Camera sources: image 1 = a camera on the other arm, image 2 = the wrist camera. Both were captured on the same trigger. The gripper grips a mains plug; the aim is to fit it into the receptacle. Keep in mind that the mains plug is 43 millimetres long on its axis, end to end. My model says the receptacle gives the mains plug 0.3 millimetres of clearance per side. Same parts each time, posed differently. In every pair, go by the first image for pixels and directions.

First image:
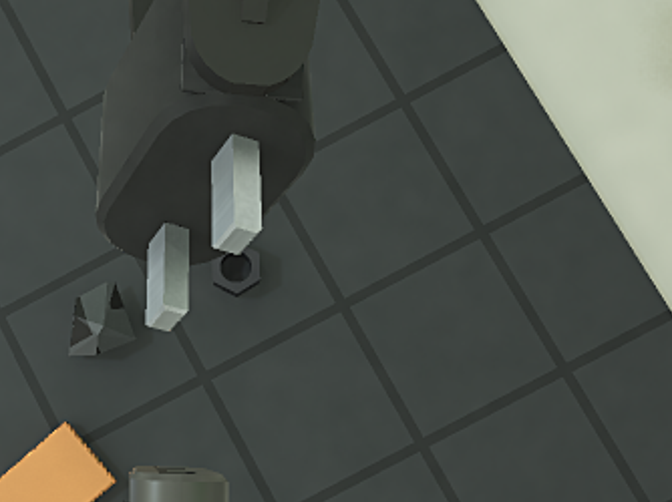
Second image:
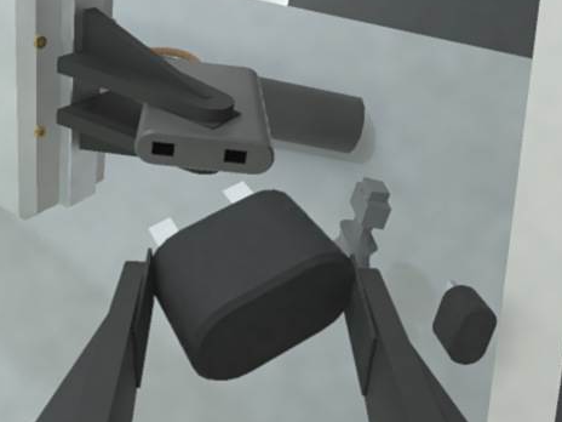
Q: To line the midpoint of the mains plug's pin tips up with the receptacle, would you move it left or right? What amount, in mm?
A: Left, 3 mm
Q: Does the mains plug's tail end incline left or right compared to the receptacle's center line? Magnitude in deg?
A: Left, 1°
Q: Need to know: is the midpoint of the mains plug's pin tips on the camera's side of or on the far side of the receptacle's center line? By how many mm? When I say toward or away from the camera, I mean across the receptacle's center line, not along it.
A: 0 mm
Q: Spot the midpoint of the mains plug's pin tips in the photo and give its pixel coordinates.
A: (199, 283)

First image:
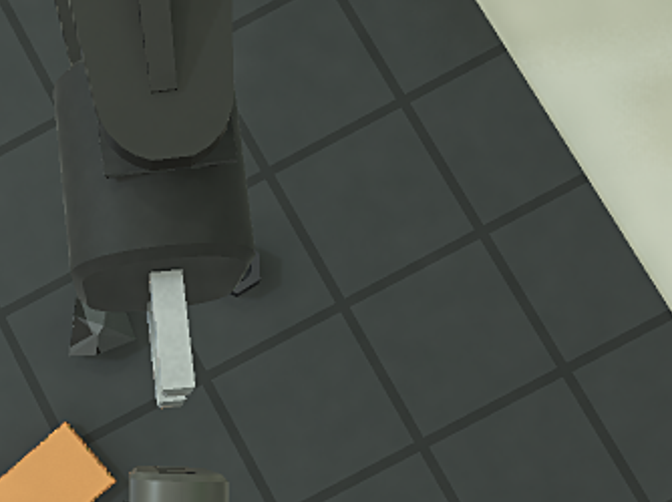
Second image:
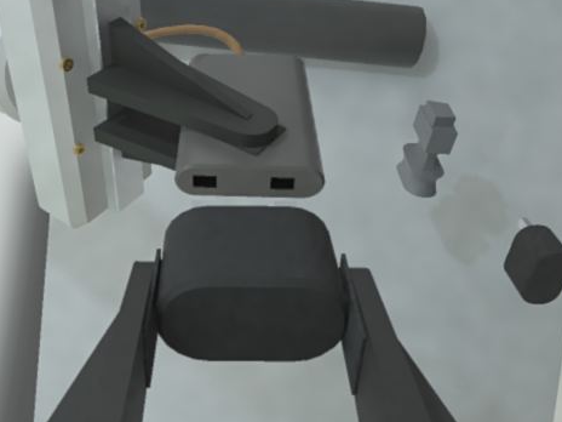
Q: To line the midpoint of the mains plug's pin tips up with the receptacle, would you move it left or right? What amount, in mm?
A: 0 mm
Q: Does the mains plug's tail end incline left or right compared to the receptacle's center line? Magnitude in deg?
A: Left, 8°
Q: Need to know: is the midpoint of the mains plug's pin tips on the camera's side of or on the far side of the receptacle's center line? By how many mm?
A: 0 mm
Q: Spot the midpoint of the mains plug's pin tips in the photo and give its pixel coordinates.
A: (174, 400)

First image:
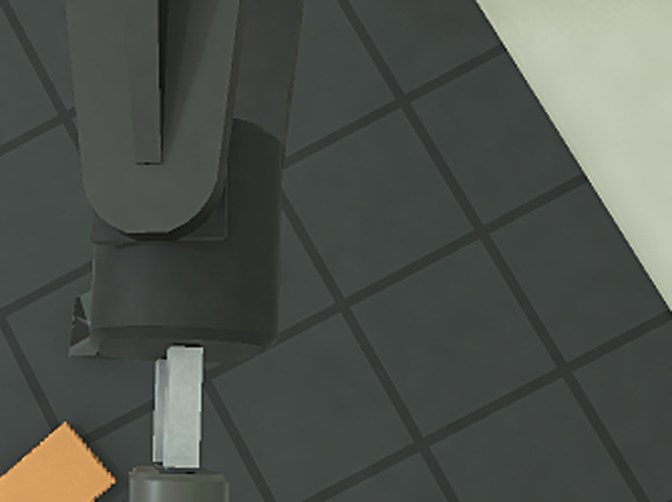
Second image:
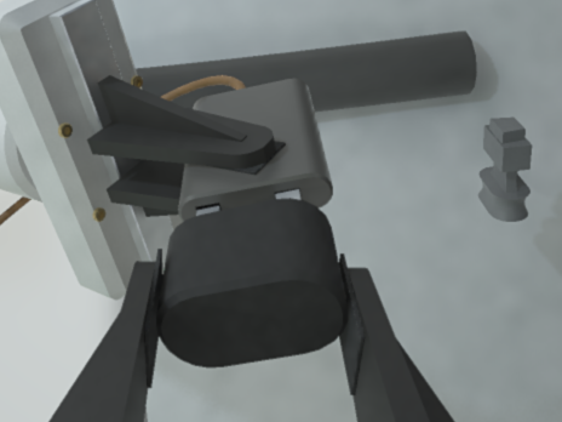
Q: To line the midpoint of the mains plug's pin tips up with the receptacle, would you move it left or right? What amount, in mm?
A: 0 mm
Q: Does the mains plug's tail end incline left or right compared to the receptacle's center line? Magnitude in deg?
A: Right, 1°
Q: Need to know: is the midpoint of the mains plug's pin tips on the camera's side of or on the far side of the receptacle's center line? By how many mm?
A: 0 mm
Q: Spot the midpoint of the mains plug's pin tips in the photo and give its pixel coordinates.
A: (173, 467)
